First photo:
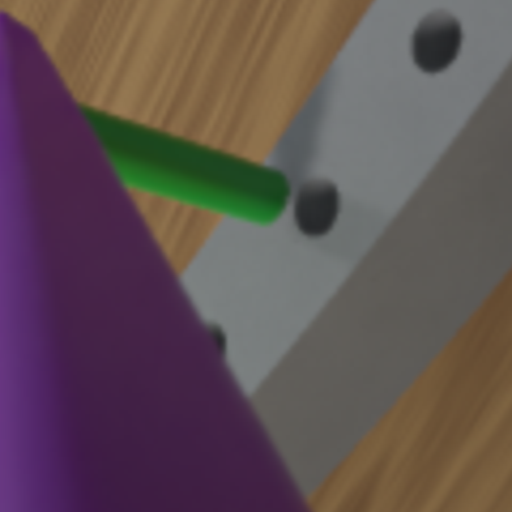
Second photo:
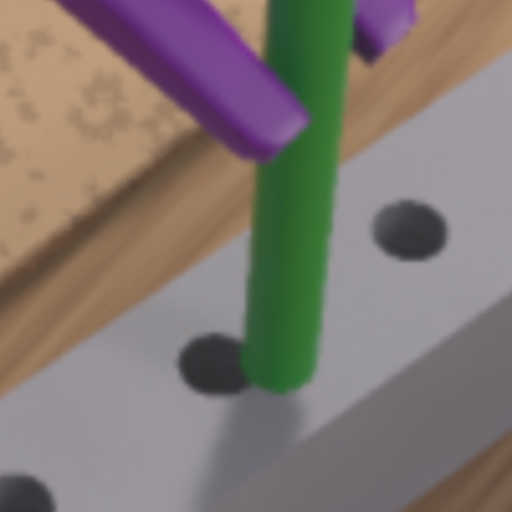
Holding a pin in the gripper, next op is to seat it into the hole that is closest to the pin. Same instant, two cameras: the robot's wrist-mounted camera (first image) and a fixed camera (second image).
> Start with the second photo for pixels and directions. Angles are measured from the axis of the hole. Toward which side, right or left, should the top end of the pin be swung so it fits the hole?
right

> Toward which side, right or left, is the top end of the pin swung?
left

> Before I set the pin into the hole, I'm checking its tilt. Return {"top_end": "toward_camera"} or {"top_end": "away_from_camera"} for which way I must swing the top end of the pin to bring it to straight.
{"top_end": "away_from_camera"}

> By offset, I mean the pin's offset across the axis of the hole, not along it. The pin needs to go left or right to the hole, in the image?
Left

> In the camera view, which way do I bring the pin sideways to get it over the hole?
To the left
